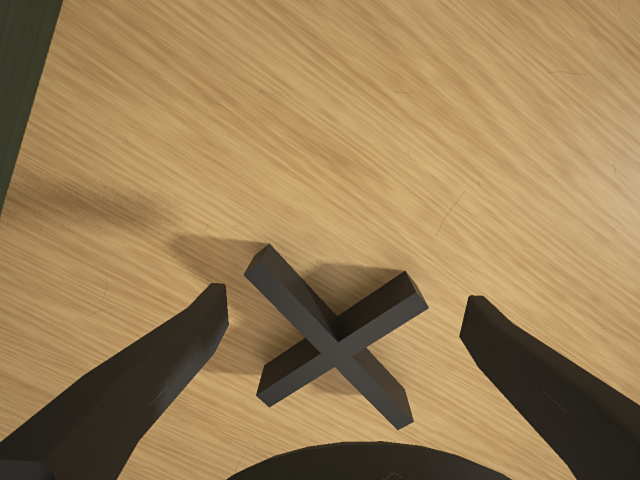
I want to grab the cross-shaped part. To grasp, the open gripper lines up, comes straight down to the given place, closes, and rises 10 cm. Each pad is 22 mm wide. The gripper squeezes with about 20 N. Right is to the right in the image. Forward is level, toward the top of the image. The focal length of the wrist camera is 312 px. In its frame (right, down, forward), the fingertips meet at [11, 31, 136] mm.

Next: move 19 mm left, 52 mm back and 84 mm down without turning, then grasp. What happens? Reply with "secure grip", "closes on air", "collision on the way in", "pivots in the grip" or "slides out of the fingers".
collision on the way in

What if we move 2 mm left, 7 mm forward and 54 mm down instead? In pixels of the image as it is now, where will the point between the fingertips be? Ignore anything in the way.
[337, 250]

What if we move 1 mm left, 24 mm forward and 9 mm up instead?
[344, 270]

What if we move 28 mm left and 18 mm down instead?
[285, 289]
